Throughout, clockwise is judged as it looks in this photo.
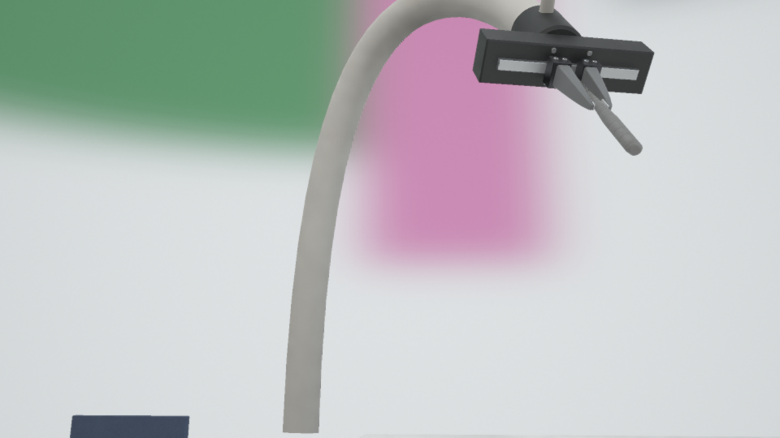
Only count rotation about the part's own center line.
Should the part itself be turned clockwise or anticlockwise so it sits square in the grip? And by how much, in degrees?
Anticlockwise, 29°

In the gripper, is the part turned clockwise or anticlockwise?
Clockwise
